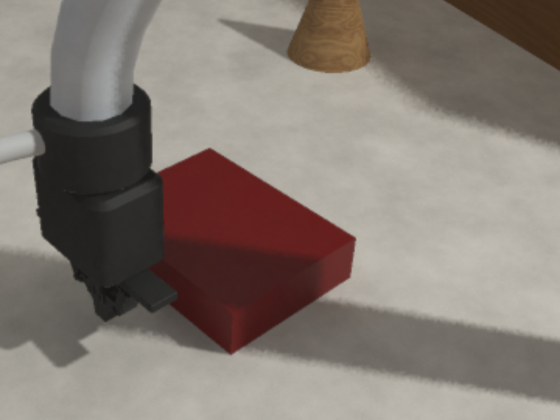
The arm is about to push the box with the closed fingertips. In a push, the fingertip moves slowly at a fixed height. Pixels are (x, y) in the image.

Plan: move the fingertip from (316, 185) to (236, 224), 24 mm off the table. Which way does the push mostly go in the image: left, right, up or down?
left

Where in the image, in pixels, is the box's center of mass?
(219, 240)

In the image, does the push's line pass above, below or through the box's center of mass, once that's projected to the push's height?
Through it

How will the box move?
It slides along with almost no turn.
